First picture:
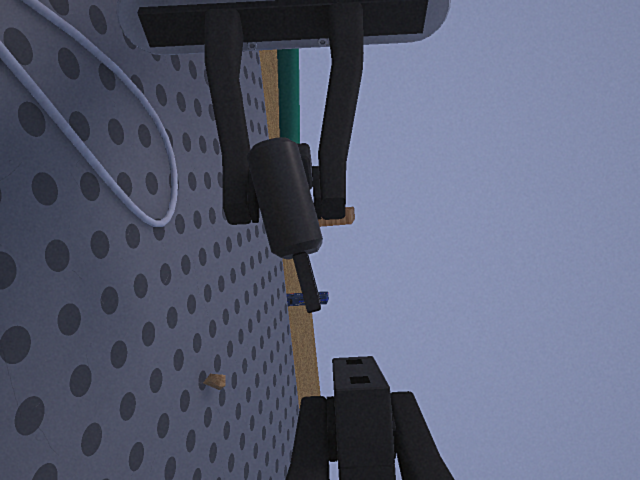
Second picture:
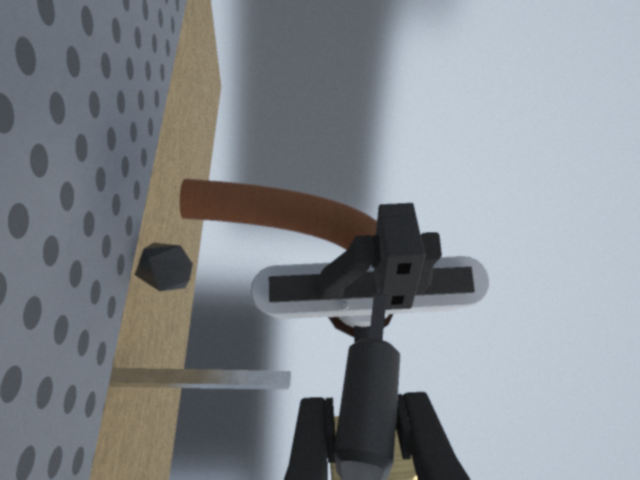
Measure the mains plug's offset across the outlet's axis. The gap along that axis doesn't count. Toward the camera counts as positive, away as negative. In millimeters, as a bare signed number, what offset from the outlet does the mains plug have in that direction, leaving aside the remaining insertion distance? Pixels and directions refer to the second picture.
11.3
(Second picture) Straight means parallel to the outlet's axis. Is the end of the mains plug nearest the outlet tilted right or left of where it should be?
right
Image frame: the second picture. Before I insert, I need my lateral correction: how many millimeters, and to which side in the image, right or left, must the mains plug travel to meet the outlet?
9.3 mm, right
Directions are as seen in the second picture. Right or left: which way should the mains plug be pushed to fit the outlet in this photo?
It should be pushed to the right.
